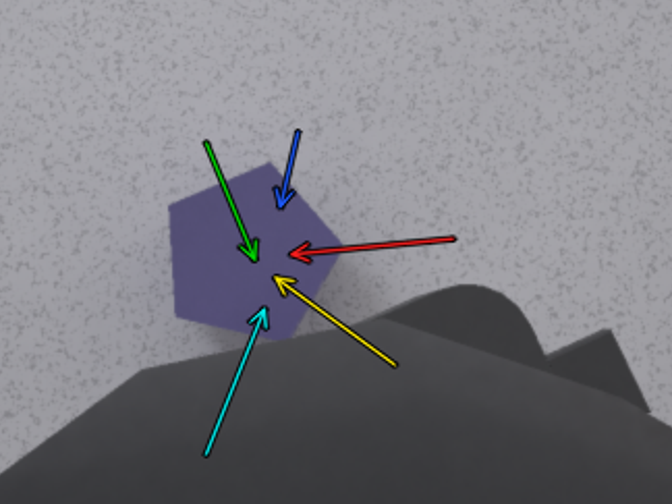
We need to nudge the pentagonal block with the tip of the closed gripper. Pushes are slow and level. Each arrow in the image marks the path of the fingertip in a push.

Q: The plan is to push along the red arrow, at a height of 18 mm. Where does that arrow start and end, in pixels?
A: From (453, 238) to (291, 254)

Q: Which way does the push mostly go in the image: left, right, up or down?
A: left

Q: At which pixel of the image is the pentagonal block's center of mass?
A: (253, 257)

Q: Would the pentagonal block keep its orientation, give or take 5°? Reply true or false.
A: true
